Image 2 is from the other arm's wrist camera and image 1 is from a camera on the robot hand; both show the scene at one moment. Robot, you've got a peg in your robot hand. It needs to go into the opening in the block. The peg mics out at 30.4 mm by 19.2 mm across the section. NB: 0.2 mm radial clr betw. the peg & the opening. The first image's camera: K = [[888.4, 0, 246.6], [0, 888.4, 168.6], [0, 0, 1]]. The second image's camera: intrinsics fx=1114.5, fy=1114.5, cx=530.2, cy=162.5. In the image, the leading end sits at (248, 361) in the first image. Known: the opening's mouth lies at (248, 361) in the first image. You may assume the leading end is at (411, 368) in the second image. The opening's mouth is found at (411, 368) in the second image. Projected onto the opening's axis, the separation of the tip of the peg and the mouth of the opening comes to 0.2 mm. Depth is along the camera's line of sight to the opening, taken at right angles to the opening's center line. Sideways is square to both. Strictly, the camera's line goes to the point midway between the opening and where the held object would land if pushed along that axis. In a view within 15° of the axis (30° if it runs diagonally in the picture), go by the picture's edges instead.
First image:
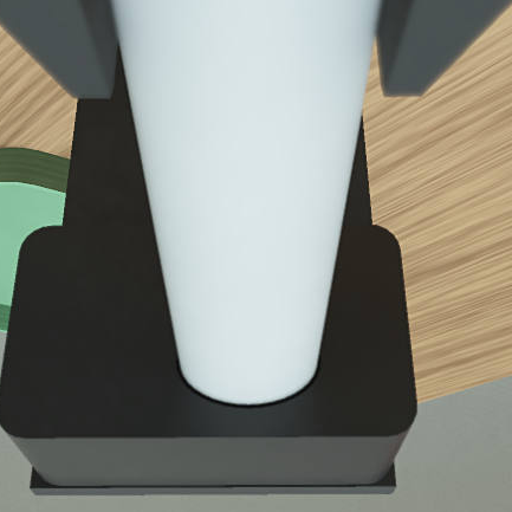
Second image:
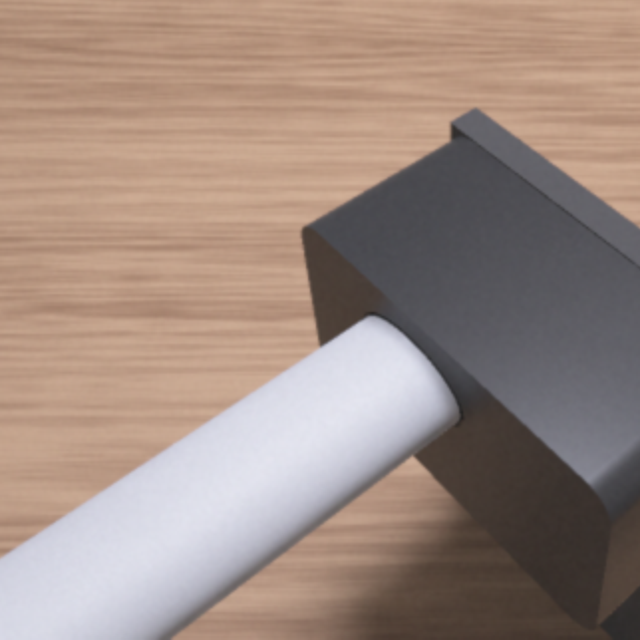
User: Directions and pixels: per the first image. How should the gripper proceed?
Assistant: It's lined up and straight, so guide it straight in.
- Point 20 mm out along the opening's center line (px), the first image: (248, 326)
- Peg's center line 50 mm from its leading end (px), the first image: (248, 260)
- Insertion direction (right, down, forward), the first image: [0.00, 0.54, 0.84]
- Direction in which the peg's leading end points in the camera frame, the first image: [0.00, 0.54, 0.84]
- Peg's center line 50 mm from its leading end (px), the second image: (193, 521)
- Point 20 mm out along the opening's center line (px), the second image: (331, 425)
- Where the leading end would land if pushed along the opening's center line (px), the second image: (411, 368)
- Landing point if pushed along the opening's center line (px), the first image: (248, 362)
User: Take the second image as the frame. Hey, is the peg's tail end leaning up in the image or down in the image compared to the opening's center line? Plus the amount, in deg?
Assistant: 0.0 degrees
